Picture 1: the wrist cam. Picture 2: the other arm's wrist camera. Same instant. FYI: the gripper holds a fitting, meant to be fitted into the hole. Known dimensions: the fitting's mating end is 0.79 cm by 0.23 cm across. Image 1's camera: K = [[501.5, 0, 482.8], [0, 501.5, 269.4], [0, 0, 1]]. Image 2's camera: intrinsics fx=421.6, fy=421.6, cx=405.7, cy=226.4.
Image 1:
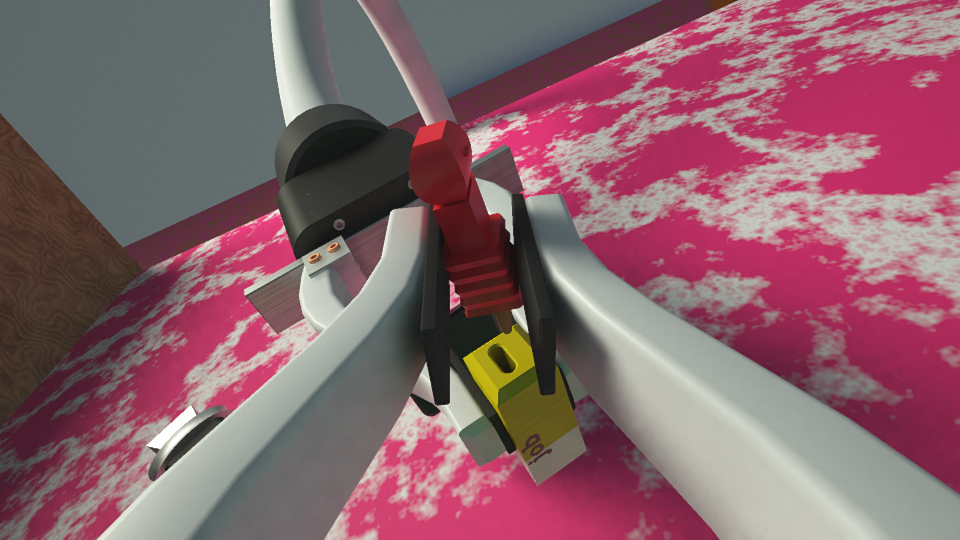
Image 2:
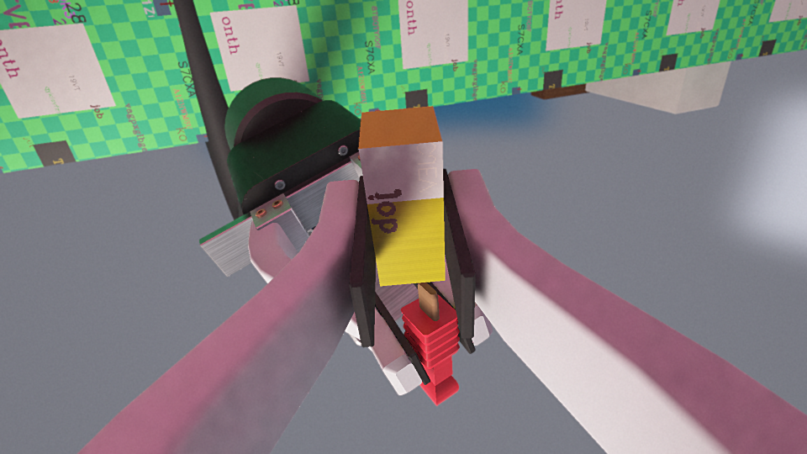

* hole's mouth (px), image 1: [502, 358]
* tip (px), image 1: [507, 323]
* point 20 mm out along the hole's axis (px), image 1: [474, 297]
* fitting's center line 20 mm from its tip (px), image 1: [479, 253]
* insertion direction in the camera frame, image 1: [0.30, 0.72, 0.63]
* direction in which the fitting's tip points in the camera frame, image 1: [0.31, 0.75, 0.58]
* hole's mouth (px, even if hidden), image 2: [407, 266]
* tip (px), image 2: [427, 287]
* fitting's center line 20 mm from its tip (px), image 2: [431, 337]
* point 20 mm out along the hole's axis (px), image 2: [412, 316]
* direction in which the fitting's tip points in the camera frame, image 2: [-0.09, -0.82, -0.57]
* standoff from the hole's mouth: 6.9 mm
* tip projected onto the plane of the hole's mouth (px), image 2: [426, 268]
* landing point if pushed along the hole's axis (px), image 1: [516, 342]
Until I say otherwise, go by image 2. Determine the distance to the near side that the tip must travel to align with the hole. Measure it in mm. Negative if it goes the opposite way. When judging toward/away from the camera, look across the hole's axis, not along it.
-1.5
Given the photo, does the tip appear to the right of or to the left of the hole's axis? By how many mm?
4.8 mm right
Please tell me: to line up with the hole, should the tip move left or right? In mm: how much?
4.8 mm left
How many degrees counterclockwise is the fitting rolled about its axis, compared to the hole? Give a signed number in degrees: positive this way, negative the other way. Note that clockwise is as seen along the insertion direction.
-31
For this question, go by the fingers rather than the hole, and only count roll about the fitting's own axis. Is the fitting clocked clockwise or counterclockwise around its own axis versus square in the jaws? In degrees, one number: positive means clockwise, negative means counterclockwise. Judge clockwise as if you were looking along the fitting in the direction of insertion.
+7
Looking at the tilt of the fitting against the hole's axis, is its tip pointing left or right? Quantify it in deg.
1° left
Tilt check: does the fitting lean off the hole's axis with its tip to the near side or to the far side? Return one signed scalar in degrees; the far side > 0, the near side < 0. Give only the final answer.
+3
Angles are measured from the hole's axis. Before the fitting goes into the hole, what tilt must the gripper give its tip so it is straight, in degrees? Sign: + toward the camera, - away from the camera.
+3°
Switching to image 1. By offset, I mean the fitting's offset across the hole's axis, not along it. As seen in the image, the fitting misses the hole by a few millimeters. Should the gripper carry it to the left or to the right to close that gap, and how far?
To the left, 4.3 mm
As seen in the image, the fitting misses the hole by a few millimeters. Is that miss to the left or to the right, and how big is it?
To the right, 4.3 mm
